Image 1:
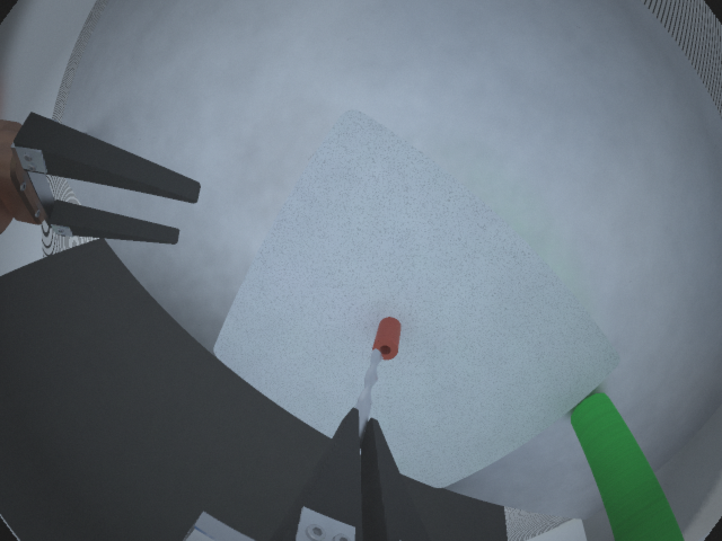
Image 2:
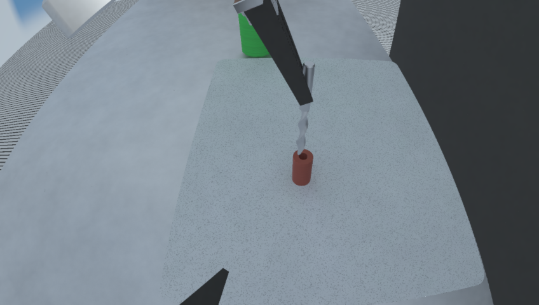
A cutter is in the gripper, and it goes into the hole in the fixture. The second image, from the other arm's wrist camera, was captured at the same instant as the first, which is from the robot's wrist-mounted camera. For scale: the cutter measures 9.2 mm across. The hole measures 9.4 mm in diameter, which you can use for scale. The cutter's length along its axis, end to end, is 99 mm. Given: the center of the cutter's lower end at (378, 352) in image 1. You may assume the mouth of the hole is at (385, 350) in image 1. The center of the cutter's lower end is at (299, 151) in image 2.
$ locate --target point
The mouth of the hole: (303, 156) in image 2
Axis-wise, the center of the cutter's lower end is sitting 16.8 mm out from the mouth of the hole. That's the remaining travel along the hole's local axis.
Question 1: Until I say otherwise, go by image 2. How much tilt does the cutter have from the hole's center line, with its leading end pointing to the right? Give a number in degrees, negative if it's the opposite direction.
-1.9

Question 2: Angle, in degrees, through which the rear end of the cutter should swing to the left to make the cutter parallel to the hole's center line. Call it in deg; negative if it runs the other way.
1.9

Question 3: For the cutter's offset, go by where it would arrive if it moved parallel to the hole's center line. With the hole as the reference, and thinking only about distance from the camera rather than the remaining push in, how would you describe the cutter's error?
Closer to the camera than the target

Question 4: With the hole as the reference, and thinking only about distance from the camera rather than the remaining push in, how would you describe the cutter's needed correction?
Further from the camera

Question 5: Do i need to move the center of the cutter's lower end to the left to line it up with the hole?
No
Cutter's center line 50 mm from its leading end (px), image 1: (365, 400)
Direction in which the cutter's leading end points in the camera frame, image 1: [0.20, -0.34, 0.92]
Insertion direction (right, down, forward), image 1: [0.19, -0.31, 0.93]
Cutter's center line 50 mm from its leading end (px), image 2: (304, 112)
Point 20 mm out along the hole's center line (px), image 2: (304, 143)
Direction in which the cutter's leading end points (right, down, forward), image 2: [-0.01, 0.67, 0.75]
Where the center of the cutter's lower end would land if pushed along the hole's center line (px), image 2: (299, 162)
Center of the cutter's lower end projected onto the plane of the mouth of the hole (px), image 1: (380, 341)

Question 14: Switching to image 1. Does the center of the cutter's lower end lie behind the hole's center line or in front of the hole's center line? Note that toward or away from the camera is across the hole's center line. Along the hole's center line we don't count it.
In front

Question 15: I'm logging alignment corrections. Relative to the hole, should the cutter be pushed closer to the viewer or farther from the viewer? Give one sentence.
It should be pushed farther from the viewer.
